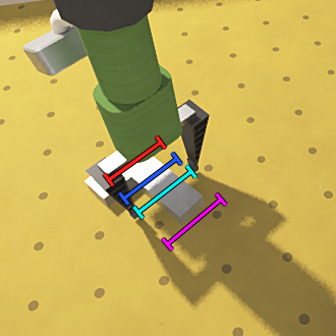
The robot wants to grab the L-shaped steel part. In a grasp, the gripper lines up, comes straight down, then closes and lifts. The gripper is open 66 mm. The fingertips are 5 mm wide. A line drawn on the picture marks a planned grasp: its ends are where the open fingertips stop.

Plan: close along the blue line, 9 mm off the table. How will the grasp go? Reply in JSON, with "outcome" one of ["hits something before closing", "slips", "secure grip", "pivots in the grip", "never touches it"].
{"outcome": "secure grip"}
